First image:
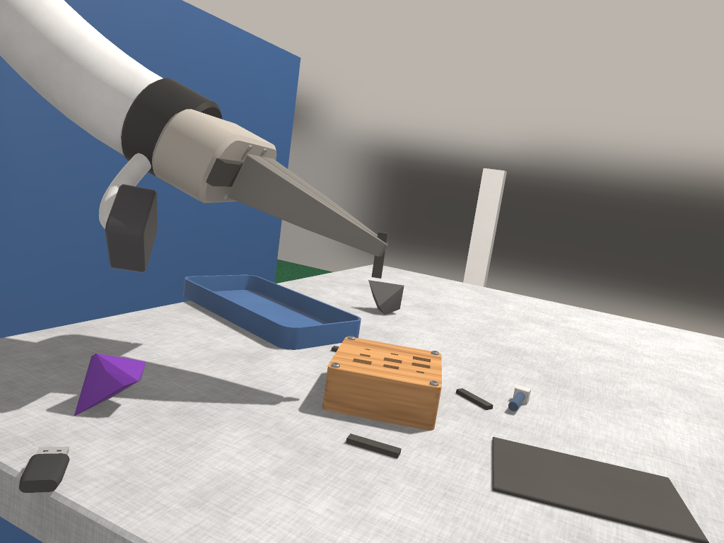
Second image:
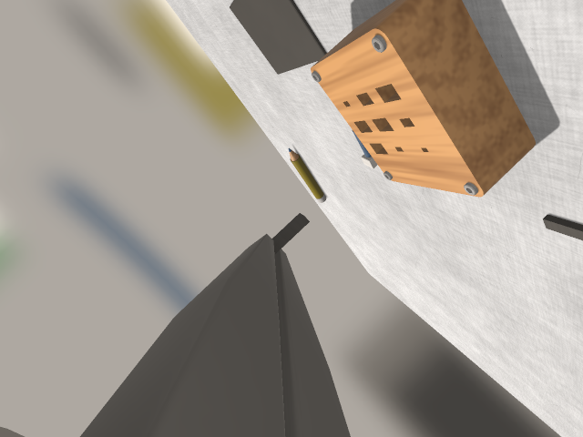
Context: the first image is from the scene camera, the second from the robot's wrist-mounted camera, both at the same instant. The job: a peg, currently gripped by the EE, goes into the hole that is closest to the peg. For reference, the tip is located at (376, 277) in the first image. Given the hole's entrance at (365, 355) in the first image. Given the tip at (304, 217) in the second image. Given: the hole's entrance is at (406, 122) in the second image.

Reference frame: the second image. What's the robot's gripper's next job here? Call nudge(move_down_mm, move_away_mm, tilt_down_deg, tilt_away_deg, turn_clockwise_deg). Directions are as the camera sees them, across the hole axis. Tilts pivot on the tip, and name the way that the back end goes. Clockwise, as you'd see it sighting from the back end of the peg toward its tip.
nudge(0.1, 0.1, 0, 0, 0)
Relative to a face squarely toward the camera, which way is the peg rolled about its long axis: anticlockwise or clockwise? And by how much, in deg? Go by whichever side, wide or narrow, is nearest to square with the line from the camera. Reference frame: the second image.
Unclear from this view: probably between 40.0 degrees clockwise and 11.0 degrees clockwise. A closer look or another angle would help.
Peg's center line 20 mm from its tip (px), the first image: (380, 251)
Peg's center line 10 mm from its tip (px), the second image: (287, 233)
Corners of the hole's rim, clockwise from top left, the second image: (399, 119), (409, 117), (415, 126), (404, 127)
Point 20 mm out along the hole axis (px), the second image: (374, 152)
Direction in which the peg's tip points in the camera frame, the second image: [0.73, -0.68, 0.06]
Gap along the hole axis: 62.0 mm
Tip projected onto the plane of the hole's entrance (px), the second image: (406, 122)
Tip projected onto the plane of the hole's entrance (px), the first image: (364, 355)
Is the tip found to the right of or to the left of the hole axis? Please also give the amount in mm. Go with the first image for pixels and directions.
0.1 mm left
